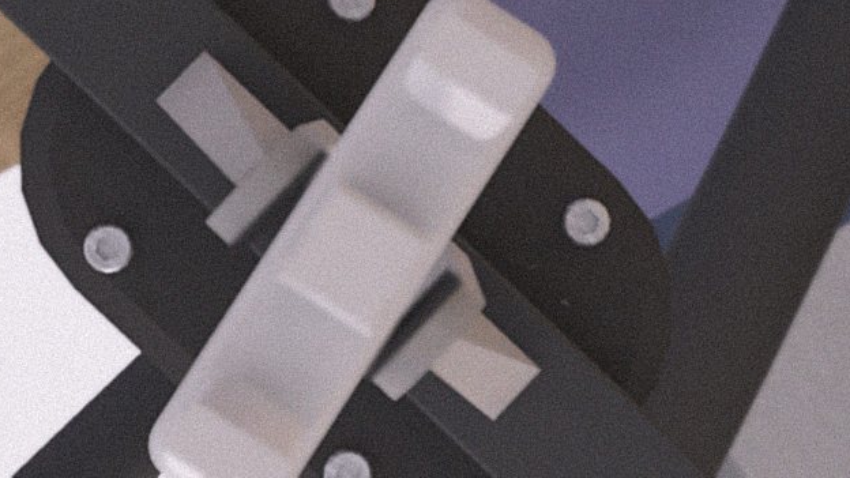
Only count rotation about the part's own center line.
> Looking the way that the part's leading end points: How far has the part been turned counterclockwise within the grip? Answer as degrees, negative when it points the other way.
-11
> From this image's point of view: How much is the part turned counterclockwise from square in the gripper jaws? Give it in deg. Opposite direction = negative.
+11
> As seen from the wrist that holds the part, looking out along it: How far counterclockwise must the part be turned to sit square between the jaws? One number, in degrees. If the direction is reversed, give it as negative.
+11
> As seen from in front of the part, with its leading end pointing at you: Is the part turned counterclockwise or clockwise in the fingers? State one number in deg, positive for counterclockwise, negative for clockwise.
+11
